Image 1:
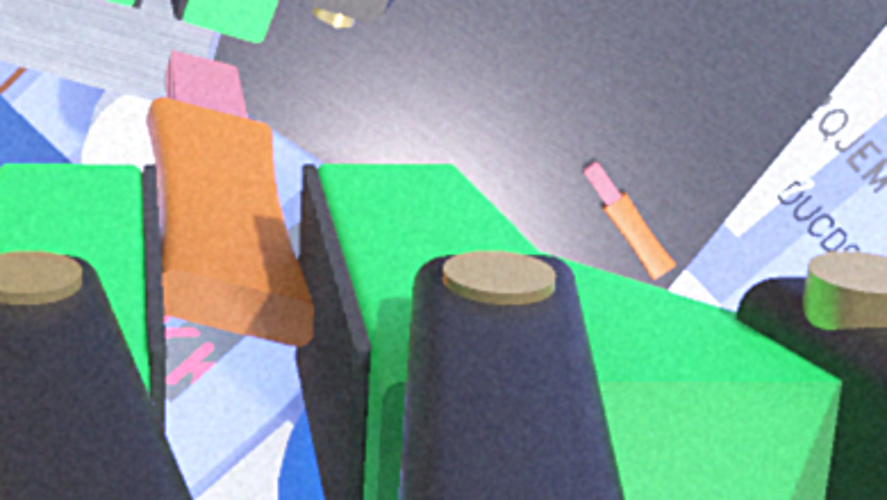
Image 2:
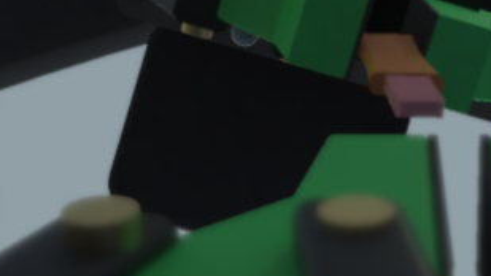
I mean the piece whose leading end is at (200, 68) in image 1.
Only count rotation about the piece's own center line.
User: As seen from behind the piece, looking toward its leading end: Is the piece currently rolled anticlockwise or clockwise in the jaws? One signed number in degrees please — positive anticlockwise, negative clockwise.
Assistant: -15
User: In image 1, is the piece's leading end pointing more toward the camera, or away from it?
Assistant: Away
